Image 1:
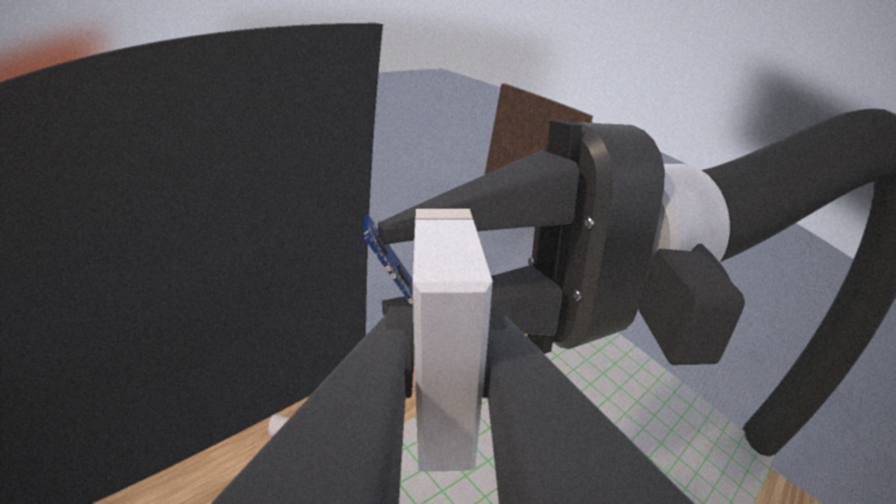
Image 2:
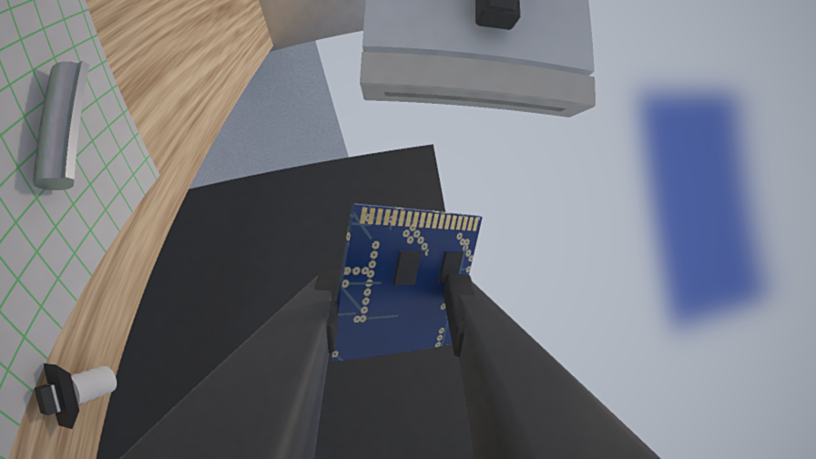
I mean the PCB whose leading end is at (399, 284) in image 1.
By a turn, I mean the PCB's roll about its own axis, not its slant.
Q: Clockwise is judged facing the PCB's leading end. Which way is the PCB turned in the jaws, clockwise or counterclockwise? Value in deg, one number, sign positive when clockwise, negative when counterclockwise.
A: -31
